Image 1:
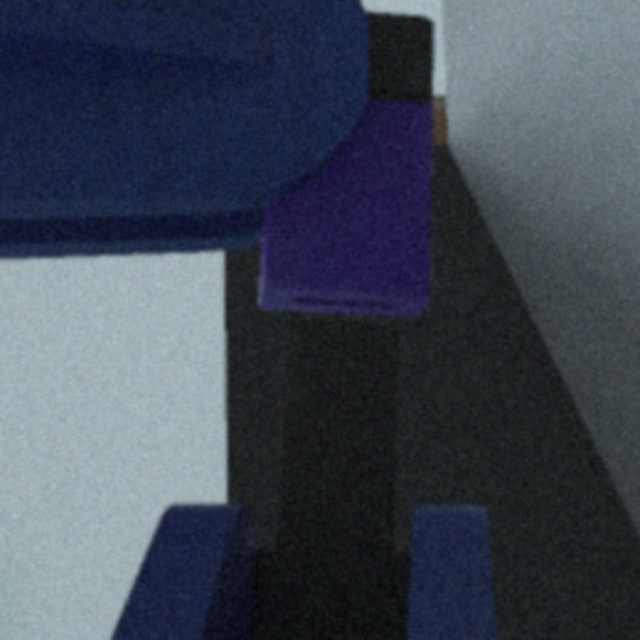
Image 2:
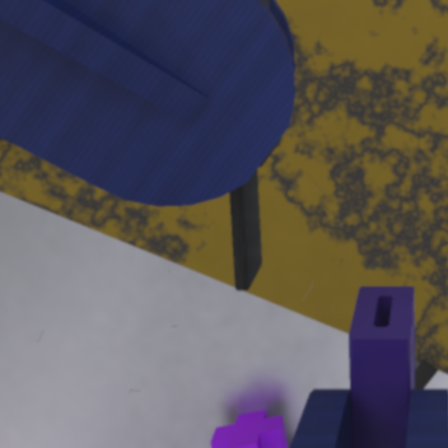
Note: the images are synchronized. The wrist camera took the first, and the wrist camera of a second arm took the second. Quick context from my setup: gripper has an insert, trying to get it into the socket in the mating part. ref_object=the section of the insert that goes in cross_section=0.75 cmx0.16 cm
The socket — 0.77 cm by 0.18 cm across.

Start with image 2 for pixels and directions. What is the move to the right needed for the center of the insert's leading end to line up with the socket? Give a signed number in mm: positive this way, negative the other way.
+15.3

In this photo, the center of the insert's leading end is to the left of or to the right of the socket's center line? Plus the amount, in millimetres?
Left, 15.3 mm

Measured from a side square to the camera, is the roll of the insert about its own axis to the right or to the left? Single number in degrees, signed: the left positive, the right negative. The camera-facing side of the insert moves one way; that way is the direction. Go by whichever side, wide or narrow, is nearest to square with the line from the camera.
+15

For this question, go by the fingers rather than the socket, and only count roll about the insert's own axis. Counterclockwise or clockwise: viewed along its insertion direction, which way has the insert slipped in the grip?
It has slipped clockwise in the grip.

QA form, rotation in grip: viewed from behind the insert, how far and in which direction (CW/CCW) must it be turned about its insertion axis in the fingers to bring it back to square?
10° CCW
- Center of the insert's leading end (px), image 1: [342, 324]
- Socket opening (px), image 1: [343, 302]
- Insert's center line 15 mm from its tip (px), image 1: [335, 560]
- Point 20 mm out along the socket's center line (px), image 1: [333, 576]
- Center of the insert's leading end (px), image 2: [249, 276]
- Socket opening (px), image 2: [383, 310]
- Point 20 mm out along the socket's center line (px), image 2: [380, 149]
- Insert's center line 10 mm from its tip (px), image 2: [244, 194]
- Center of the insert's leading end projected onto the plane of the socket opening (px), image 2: [251, 317]
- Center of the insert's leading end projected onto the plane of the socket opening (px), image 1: [345, 249]

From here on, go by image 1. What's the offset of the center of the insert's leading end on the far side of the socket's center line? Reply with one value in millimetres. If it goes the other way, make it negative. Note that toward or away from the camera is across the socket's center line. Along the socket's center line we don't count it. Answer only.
-15.3

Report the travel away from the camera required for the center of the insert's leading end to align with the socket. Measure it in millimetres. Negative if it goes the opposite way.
+15.3
